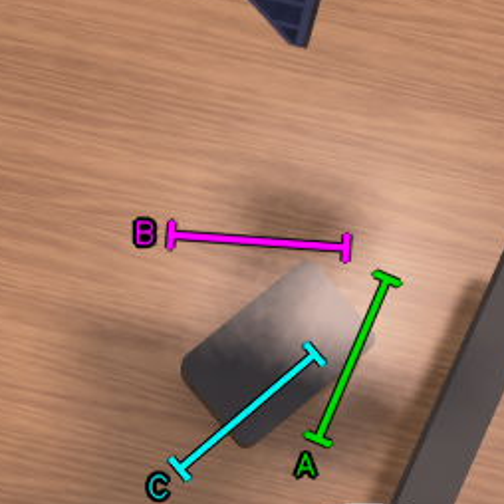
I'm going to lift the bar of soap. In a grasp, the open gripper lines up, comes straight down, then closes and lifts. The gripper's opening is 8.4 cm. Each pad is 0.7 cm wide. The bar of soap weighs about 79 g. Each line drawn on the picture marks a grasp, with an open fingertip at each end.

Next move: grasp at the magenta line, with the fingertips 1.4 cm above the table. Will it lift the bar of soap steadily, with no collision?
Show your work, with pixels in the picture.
Open fingertips: [171, 234] and [346, 247]
Way in: clear.
Between the pads: nothing. They close 0.7 cm to the side of it.
Answer: No
